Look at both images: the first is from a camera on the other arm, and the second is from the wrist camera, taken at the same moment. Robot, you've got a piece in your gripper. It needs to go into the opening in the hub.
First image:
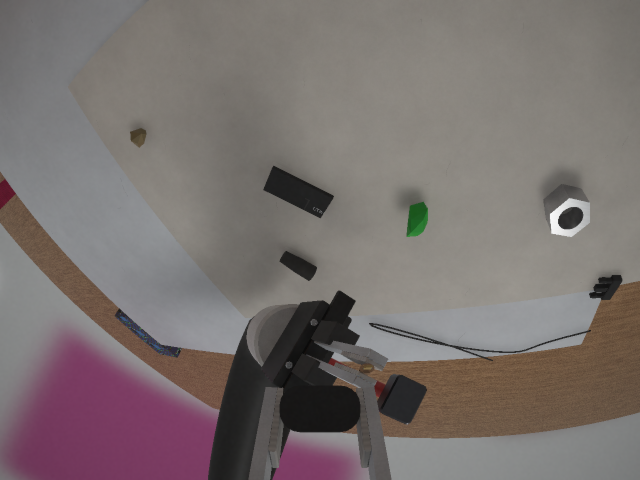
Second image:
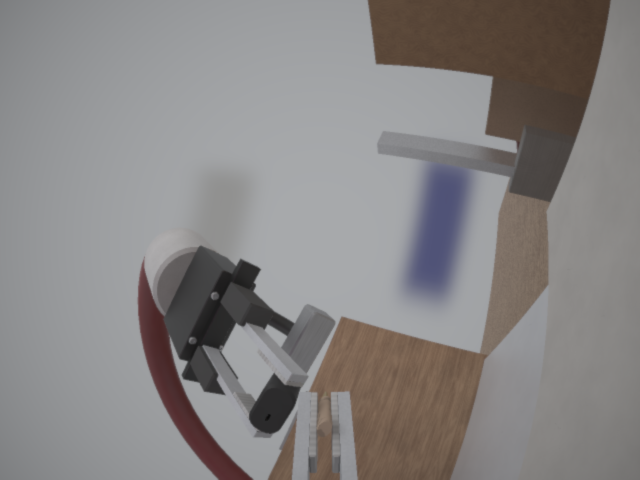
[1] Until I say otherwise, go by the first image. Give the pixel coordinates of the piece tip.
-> [368, 366]
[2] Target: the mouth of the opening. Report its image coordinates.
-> [309, 404]
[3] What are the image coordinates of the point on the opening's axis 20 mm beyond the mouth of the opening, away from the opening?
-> [311, 402]
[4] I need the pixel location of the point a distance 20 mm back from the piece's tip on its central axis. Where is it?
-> [366, 369]
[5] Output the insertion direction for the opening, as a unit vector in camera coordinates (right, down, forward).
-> [0.00, -0.45, -0.89]
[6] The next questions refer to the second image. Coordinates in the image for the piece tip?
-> [324, 395]
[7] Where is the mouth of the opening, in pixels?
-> [267, 417]
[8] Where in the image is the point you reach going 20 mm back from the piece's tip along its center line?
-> [324, 411]
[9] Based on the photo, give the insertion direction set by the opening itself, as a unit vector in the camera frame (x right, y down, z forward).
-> [0.05, 0.09, 0.99]
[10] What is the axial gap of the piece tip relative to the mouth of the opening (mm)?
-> 1.7
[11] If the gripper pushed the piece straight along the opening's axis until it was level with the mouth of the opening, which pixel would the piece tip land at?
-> [324, 394]
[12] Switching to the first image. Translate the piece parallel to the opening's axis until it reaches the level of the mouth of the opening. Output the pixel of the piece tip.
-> [368, 366]
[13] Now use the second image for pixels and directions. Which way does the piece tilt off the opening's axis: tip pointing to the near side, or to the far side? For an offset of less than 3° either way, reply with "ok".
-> Far side
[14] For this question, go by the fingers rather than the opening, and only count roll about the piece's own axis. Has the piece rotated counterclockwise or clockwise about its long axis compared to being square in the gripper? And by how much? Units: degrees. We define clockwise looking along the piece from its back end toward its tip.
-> 29° clockwise
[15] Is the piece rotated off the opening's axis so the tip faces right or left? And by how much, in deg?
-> 1° left
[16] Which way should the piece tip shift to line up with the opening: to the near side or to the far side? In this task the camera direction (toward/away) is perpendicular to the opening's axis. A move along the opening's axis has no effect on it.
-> Far side
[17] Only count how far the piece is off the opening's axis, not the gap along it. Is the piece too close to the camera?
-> Yes.
